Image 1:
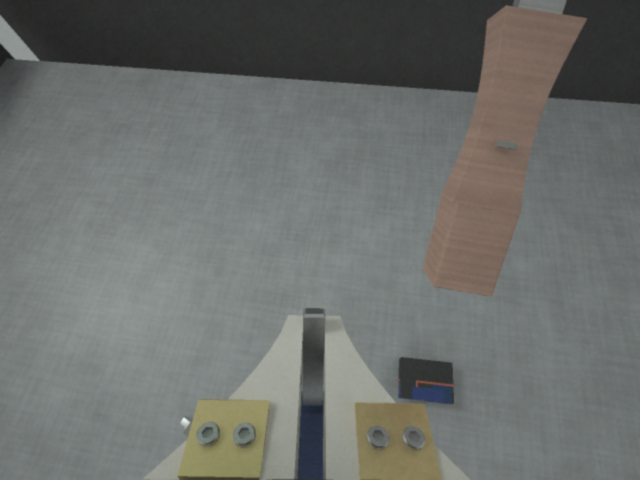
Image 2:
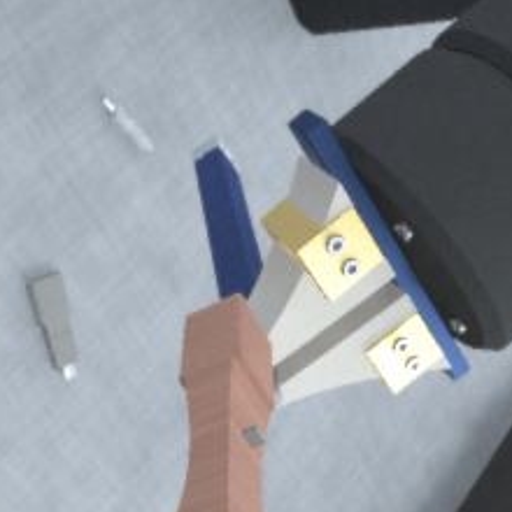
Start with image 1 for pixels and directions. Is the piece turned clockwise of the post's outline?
Yes.

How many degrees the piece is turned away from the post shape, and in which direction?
5.6° clockwise

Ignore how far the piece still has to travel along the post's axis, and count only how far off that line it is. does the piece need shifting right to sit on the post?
no

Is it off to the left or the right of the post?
right

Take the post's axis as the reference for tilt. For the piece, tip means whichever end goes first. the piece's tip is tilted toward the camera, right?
yes

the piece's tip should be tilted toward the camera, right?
no

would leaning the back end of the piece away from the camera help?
no

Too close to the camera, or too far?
Too close.

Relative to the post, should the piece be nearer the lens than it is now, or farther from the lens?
Farther

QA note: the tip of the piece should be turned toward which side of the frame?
Right

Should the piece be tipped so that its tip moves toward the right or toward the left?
Its tip should move toward the right.
